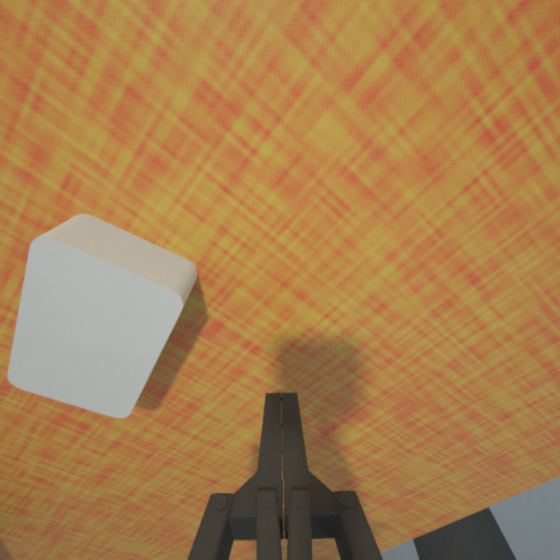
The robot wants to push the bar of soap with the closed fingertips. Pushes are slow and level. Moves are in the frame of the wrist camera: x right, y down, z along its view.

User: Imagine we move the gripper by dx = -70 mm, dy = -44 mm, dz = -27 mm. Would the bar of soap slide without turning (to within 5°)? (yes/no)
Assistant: no
